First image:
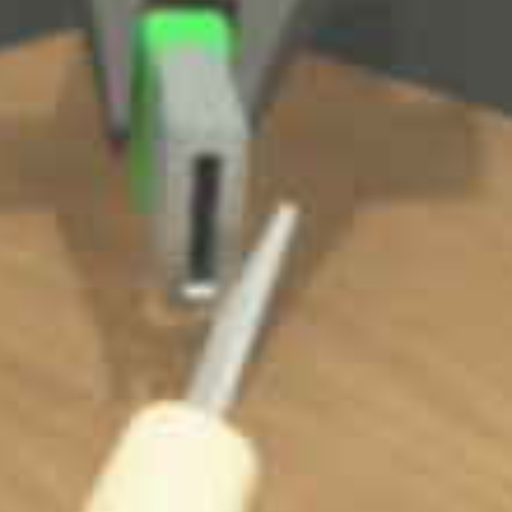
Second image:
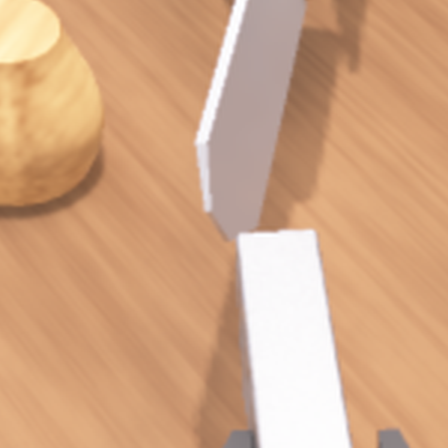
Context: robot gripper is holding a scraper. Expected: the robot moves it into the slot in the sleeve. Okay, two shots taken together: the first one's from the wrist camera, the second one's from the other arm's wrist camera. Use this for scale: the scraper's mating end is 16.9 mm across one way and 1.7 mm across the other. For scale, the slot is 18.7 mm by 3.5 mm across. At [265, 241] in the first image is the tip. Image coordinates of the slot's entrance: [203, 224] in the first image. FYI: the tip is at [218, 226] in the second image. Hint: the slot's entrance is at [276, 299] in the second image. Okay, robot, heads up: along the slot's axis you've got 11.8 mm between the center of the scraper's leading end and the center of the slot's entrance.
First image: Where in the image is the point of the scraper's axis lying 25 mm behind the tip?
[236, 319]
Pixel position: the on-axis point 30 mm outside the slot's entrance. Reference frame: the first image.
[222, 316]
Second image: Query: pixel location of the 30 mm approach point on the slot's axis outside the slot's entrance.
[256, 148]
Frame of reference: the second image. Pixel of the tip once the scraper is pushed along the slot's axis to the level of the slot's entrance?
[223, 291]
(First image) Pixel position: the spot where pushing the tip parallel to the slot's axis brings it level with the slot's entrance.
[256, 208]
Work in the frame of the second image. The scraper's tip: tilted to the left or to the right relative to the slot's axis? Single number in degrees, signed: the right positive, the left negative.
-14.0
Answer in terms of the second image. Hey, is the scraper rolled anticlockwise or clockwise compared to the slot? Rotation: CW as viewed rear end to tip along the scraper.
Clockwise
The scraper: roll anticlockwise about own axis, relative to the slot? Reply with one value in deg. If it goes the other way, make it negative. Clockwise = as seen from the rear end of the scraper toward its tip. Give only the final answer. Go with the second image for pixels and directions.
-24.3
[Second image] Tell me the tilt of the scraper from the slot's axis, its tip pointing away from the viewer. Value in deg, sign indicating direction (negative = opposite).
-0.7
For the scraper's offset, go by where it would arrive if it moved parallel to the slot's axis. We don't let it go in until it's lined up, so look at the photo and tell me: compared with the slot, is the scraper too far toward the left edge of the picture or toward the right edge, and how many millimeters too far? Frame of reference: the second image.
Toward the left edge, 6.8 mm
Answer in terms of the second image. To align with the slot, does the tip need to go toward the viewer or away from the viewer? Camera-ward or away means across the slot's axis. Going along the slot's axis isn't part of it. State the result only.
Away
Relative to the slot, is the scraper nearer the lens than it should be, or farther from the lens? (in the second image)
Nearer
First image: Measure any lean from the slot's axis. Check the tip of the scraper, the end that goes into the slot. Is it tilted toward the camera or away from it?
Away from it
